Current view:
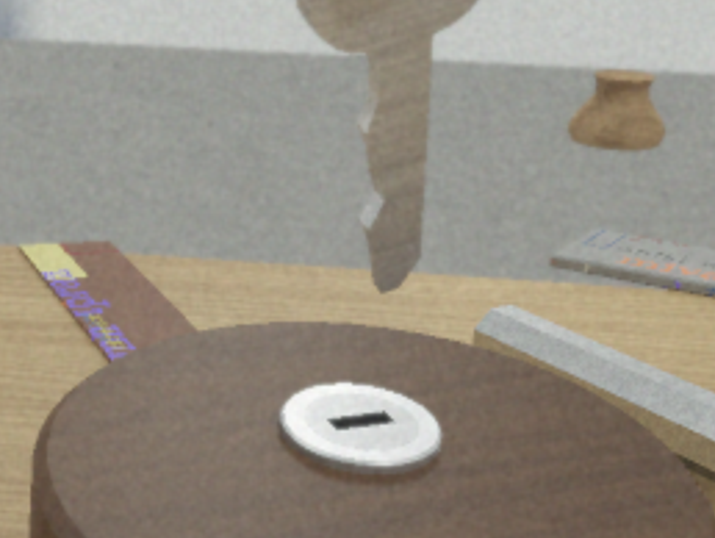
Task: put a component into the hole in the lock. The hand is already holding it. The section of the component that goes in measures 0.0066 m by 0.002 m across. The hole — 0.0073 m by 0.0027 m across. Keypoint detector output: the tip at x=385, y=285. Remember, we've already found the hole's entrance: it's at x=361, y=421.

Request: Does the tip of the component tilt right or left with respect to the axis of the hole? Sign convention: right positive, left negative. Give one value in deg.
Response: 6
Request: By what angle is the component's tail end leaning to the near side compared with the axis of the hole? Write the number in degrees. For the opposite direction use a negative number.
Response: 15
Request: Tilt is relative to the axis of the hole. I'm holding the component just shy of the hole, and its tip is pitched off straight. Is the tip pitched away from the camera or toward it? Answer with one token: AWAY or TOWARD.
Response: AWAY
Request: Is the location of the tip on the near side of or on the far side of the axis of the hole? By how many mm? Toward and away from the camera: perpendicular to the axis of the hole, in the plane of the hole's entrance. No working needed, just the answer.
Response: near side, 0.2 mm
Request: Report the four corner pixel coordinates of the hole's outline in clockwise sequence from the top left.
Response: x=325, y=419, x=384, y=411, x=396, y=423, x=337, y=431
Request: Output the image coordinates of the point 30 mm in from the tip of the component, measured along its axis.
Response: x=396, y=17
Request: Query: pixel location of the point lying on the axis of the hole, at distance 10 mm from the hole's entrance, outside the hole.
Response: x=375, y=337
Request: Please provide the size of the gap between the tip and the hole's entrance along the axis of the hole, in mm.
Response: 16.0 mm
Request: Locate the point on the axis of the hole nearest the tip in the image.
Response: x=384, y=284
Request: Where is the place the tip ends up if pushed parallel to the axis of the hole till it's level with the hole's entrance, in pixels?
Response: x=361, y=422
